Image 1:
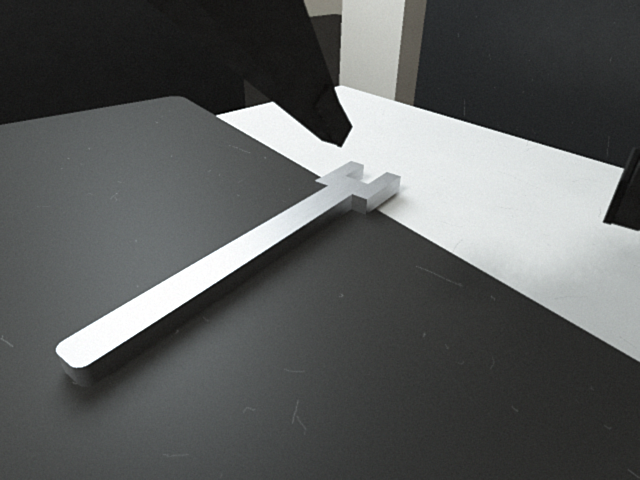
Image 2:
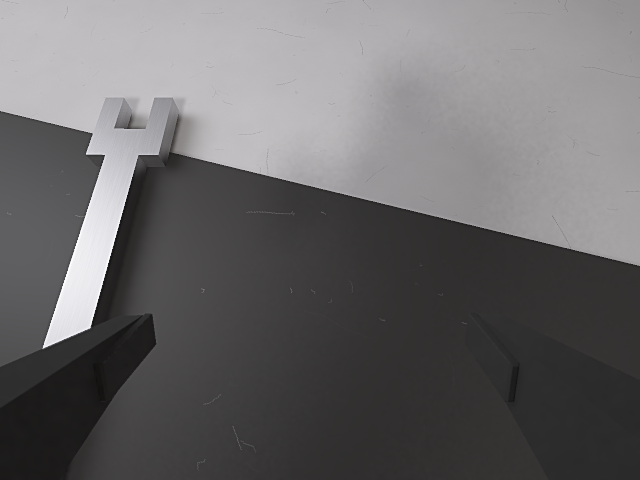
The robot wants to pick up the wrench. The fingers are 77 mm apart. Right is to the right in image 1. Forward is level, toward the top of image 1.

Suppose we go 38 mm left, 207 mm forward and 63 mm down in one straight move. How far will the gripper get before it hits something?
All the way
